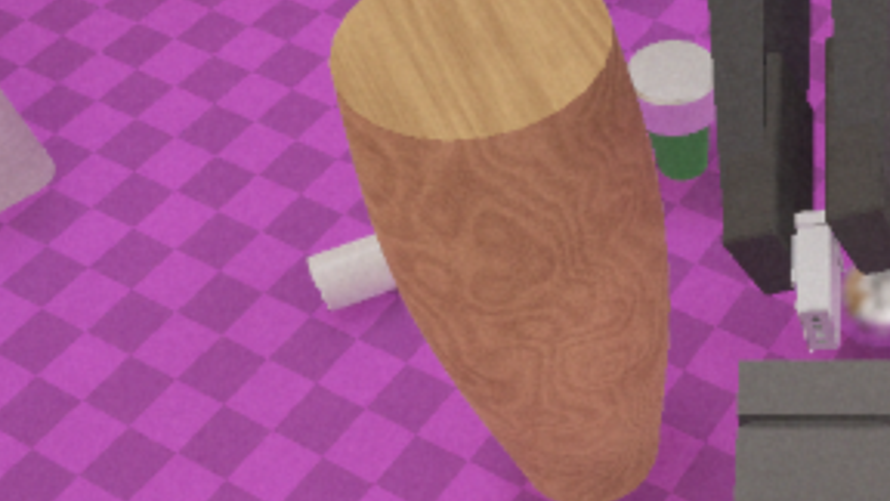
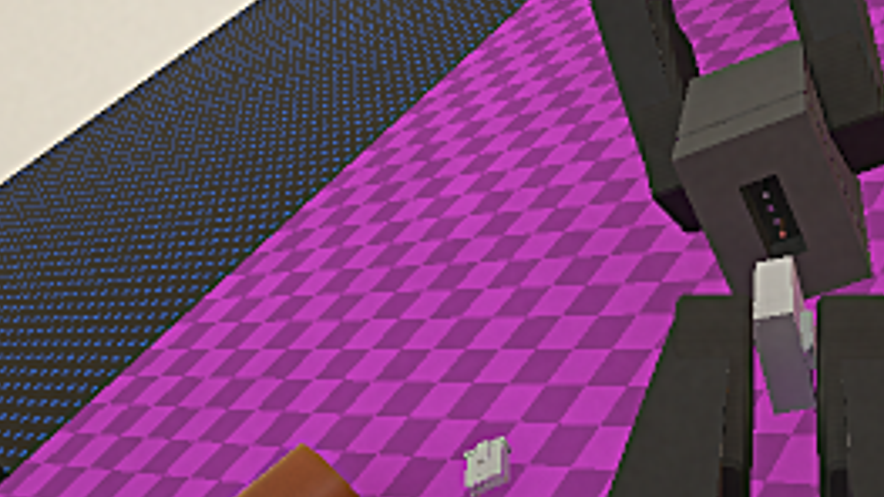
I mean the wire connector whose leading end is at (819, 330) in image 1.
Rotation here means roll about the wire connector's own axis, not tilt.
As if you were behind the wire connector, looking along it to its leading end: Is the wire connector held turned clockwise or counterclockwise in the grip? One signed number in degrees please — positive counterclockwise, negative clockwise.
13
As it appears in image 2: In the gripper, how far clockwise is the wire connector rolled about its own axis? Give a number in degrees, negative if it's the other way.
-13
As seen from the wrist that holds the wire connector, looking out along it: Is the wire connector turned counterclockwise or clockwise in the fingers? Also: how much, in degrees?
counterclockwise, 13 degrees
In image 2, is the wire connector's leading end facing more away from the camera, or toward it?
away
